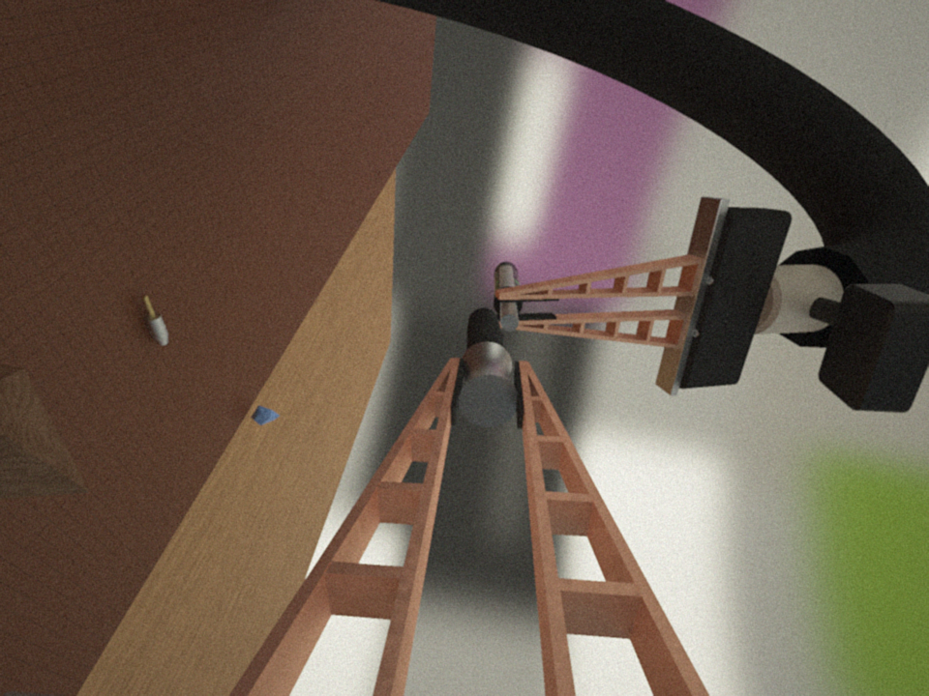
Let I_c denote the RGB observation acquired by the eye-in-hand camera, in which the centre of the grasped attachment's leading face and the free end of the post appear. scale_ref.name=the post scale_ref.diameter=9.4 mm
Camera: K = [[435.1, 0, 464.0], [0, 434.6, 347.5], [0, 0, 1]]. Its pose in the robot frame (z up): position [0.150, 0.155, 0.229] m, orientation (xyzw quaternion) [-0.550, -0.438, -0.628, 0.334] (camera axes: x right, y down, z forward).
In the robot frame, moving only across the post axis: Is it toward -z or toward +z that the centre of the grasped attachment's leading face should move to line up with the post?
+z
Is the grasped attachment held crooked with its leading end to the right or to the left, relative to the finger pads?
Left
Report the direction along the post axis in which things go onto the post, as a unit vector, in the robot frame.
[0.00, 1.00, 0.01]
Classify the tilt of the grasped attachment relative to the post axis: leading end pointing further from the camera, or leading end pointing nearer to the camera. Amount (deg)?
0.2 deg nearer
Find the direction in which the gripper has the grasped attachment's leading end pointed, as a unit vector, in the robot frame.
[0.01, 1.00, -0.05]
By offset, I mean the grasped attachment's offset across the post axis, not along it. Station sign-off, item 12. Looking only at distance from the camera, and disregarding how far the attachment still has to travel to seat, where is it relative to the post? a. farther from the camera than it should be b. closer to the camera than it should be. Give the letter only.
b
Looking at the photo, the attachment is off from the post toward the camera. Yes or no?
Yes
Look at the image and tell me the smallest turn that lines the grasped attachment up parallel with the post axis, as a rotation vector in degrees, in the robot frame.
[3, 0, 0]
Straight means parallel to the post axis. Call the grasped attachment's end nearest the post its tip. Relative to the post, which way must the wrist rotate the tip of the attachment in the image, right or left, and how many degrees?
Right, 3.1 degrees
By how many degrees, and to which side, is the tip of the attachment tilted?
3.1° to the left
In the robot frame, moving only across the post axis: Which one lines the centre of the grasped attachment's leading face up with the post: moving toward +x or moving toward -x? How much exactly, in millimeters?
1.5 mm -x
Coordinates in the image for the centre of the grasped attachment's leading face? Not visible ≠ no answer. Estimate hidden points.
(483, 321)
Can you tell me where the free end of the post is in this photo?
(509, 322)
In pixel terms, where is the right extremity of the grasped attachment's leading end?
(498, 321)
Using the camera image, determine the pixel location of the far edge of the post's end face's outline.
(509, 331)
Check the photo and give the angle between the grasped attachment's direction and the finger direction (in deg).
3.1
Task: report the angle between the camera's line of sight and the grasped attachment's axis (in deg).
19.8
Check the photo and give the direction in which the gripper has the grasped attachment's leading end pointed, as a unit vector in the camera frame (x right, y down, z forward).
[0.02, -0.39, 0.92]
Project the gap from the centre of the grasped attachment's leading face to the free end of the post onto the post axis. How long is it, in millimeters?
1.5 mm
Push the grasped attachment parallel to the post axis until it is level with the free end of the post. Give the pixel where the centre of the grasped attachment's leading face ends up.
(483, 320)
